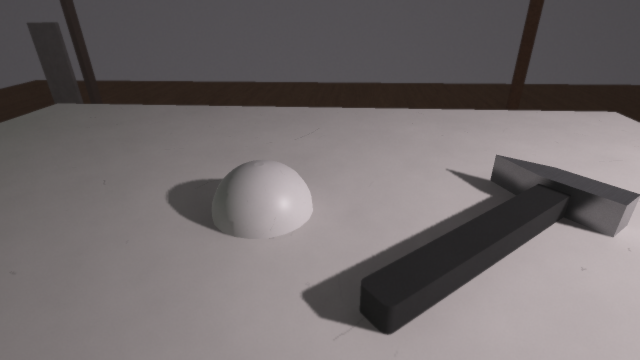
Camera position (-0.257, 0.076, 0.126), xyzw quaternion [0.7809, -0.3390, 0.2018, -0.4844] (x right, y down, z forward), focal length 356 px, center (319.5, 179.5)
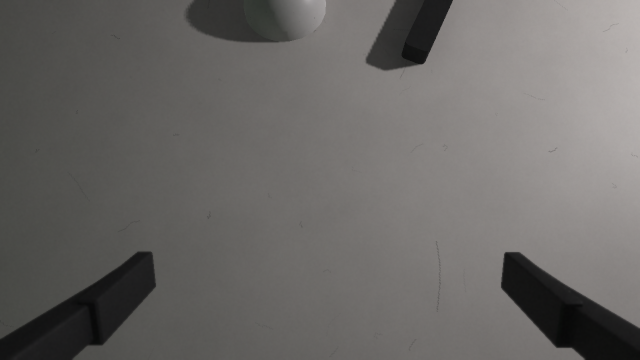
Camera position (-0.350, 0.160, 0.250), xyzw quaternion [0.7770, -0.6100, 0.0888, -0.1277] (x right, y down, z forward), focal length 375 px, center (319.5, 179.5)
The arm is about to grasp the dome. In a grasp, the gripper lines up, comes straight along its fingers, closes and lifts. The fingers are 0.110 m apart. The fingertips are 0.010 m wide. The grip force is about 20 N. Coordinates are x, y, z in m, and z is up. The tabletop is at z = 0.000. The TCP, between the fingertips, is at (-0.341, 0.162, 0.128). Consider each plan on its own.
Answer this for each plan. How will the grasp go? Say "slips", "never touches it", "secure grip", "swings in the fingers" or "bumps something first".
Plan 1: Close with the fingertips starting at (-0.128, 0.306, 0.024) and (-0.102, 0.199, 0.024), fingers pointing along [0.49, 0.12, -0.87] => slips
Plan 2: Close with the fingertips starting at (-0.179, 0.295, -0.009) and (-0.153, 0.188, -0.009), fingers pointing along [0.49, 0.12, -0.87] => bumps something first
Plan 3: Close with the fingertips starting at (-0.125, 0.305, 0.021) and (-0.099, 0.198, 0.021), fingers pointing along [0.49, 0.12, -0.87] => slips
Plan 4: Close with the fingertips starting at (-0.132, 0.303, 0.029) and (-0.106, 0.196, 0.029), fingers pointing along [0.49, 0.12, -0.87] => slips
